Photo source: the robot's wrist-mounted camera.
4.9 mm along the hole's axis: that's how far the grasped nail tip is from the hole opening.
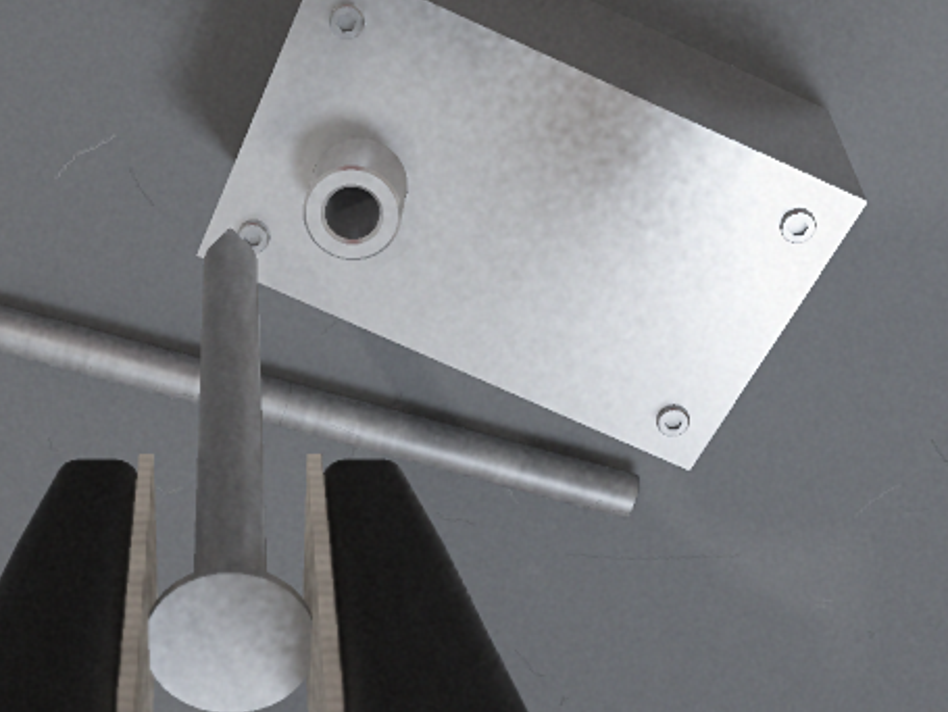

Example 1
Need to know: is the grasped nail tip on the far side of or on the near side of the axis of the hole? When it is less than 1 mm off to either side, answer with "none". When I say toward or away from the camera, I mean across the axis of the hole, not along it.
far side
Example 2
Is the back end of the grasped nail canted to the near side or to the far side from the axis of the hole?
near side
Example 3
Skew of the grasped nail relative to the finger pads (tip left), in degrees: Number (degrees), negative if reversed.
0.0
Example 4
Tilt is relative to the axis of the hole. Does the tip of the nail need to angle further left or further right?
Further right
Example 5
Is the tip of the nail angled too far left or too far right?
Too far left
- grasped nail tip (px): (230, 231)
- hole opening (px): (351, 214)
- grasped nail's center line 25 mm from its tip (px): (230, 326)
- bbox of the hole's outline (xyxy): [324, 188, 379, 240]
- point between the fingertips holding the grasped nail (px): (230, 537)
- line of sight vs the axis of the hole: 21.8°
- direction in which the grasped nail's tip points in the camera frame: [0.00, -0.56, 0.83]
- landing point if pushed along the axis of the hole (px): (236, 215)
